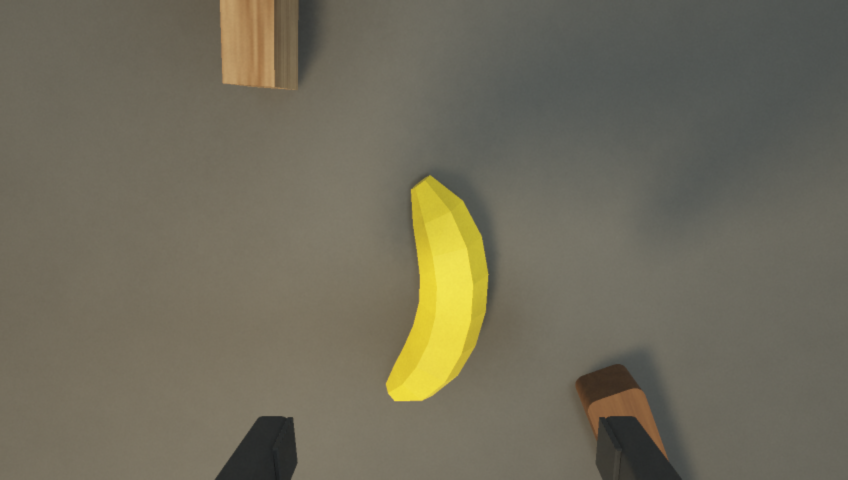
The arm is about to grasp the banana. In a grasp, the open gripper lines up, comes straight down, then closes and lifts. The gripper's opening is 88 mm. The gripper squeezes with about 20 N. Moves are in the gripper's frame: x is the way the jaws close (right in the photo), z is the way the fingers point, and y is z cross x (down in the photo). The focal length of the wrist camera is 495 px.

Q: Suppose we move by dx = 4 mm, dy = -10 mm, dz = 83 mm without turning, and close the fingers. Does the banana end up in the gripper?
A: Yes

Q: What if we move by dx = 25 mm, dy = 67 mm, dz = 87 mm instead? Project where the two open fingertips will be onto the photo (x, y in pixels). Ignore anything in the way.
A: (406, 444) and (585, 445)

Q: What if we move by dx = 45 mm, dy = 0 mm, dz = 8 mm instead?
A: (449, 423) and (742, 423)

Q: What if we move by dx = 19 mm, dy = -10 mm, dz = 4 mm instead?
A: (358, 402) and (659, 402)

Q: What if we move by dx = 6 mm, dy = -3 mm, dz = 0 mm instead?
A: (316, 430) and (620, 430)

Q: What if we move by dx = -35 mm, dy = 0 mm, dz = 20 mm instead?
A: (209, 400) and (469, 400)

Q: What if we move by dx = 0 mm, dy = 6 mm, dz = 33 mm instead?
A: (322, 394) and (567, 394)
